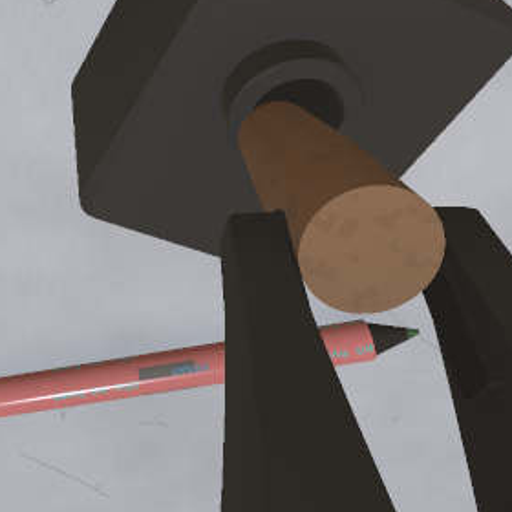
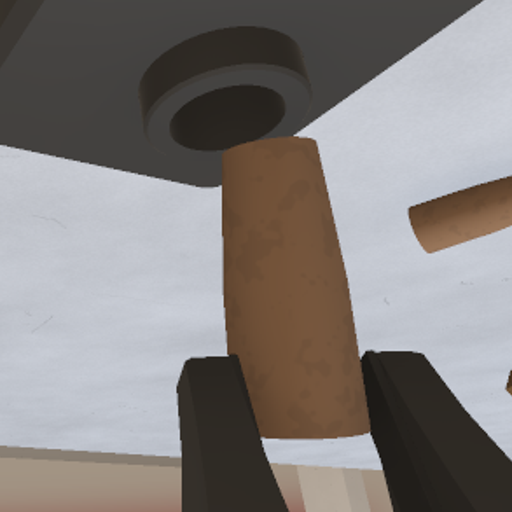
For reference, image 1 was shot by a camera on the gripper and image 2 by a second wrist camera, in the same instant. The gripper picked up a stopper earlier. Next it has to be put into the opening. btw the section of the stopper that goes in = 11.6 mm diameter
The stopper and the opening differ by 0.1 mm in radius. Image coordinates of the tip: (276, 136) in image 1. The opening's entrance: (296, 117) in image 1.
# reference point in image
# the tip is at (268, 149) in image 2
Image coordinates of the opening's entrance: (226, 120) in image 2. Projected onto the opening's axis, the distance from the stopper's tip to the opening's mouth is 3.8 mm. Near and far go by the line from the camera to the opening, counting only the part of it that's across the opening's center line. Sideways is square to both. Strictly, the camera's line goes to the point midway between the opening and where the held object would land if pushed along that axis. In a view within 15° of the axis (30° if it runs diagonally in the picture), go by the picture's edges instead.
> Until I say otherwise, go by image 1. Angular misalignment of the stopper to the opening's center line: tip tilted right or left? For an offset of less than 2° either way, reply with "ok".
Left
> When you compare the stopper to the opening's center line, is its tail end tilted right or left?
Right
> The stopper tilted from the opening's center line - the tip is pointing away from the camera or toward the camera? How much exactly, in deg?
Away, 16°
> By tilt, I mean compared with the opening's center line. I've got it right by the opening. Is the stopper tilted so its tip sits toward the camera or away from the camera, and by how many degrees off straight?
Tip away from the camera, 16°
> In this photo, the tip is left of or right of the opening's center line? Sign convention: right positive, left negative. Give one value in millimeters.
-3.2
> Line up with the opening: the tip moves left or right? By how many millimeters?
Right, 3.2 mm
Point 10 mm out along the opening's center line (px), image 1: (322, 168)
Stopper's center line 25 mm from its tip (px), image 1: (356, 234)
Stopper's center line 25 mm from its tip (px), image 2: (296, 397)
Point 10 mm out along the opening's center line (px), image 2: (243, 204)
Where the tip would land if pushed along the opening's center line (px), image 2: (261, 119)
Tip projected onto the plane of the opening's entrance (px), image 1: (267, 118)
